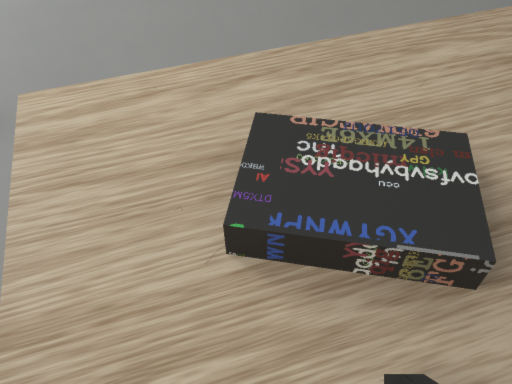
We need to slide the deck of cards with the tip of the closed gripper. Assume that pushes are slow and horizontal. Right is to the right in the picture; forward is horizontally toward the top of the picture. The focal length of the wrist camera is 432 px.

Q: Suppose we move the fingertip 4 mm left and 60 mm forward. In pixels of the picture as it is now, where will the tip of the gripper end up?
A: (359, 225)

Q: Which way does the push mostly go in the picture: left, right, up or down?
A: up

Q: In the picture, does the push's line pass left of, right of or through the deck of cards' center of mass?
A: Through it

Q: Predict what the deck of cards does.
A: It slides along with almost no turn.

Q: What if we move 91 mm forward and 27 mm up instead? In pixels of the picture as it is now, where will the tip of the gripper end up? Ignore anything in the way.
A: (367, 123)

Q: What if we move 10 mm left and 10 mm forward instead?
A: (364, 349)
